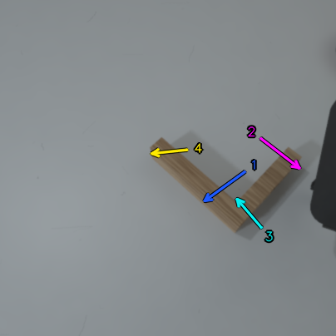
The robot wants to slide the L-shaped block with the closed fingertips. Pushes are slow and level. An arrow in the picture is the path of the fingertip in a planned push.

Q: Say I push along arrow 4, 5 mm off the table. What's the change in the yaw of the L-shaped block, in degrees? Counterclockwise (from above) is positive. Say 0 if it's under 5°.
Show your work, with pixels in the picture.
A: The push goes from (187, 149) to (152, 153).
In the picture, it goes mostly left.
The center of mass is at (225, 183). Projected to the push's height, it's at (224, 187).
The push's line passes above the center of mass.
Pushing left, above the center of mass, turns it counterclockwise.
Answer: 9
